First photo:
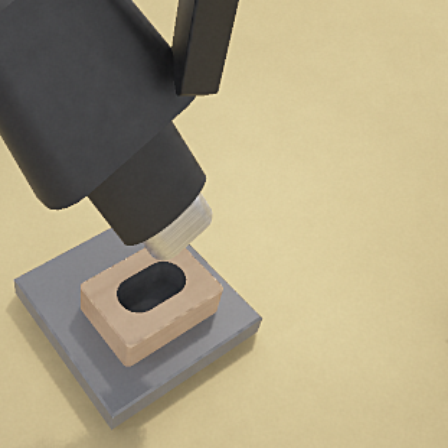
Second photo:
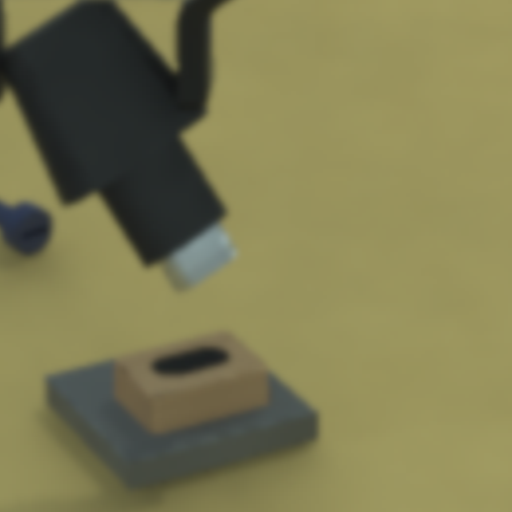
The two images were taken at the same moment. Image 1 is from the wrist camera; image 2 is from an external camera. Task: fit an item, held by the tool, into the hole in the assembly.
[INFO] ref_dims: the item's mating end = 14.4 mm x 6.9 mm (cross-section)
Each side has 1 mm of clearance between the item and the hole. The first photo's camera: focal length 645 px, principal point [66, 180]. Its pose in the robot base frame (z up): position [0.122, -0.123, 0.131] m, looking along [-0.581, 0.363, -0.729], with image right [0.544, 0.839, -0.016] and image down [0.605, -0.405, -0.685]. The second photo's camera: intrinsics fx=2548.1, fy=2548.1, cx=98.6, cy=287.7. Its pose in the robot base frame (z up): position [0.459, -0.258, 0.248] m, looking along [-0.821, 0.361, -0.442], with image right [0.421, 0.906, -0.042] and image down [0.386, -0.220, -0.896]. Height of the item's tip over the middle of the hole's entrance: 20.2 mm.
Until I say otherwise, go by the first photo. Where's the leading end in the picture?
[182, 233]
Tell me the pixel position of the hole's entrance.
[151, 286]
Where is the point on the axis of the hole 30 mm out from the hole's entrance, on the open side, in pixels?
[165, 191]
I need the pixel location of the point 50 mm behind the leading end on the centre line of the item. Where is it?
[35, 23]
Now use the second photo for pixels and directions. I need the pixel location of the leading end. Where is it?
[207, 272]
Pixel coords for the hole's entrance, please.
[190, 361]
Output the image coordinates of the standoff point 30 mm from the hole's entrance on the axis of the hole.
[186, 221]
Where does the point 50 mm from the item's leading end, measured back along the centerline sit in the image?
[67, 50]
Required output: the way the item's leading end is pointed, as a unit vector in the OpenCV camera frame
[0.53, 0.83, 0.19]
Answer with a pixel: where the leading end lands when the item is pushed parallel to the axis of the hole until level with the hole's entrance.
[209, 366]
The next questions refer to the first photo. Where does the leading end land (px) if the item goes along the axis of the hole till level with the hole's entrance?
[171, 293]
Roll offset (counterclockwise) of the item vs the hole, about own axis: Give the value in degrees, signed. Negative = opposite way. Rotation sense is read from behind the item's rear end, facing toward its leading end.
-3
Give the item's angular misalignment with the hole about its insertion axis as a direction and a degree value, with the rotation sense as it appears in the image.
clockwise 3 deg
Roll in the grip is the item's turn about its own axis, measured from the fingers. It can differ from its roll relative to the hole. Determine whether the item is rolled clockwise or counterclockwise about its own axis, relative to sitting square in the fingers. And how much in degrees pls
Counterclockwise, 28 deg
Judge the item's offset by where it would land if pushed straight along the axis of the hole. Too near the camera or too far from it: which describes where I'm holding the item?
Too near the camera.
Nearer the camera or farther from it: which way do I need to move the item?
Farther from it.
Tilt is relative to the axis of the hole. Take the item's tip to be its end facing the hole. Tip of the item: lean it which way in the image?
Left
